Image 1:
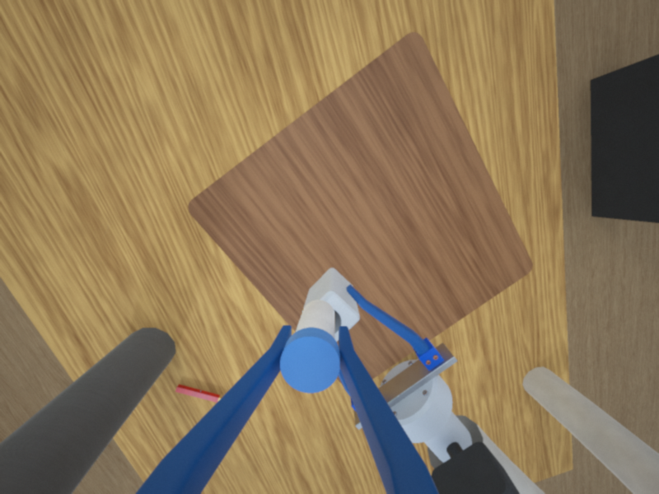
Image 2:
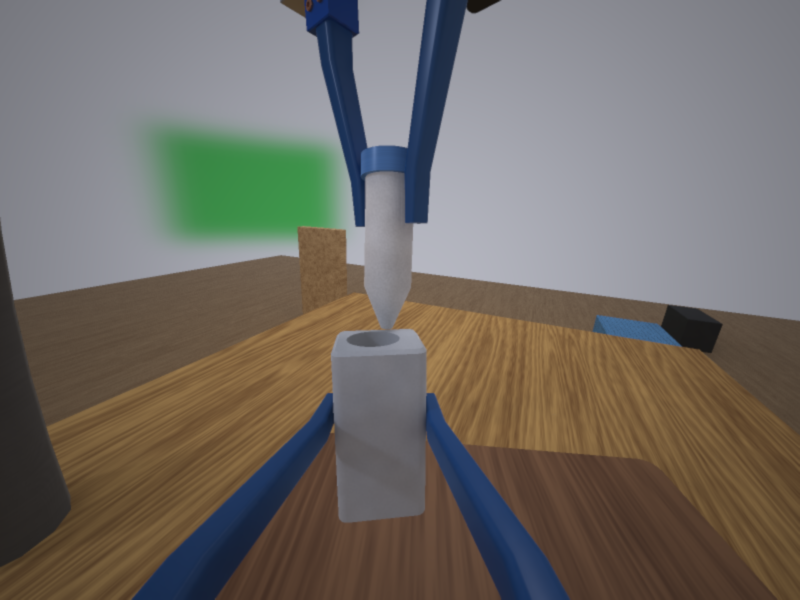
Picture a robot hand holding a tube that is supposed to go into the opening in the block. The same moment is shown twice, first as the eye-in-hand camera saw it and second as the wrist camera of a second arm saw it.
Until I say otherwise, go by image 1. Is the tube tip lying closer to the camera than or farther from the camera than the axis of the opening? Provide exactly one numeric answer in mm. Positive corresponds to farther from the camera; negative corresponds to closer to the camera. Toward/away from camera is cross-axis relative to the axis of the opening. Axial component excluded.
-13.2
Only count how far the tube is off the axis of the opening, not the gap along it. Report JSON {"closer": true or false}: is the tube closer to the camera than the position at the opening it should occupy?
{"closer": true}
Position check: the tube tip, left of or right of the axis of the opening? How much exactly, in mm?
left, 6.0 mm
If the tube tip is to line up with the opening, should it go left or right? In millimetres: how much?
right, 6.0 mm
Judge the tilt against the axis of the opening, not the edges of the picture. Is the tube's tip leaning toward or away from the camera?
It's leaning away from the camera.
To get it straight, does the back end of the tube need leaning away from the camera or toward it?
Away from the camera
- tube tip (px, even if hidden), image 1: (320, 305)
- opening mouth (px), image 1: (326, 322)
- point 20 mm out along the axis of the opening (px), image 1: (325, 334)
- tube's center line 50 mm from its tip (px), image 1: (315, 335)
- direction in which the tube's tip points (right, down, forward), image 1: [0.01, -0.11, 0.99]
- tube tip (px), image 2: (386, 327)
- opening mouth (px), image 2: (373, 338)
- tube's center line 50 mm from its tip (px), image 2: (389, 222)
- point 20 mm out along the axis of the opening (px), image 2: (372, 294)
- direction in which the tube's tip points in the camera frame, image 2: [-0.03, 0.99, 0.13]
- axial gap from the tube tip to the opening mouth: 1.3 mm
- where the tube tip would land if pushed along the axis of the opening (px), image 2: (386, 330)
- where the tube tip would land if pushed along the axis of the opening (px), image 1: (320, 305)
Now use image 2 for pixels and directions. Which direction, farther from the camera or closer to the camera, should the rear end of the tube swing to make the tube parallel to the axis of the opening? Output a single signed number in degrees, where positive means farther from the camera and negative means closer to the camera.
-2
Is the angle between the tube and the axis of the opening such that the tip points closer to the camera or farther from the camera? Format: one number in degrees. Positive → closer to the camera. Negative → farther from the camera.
2
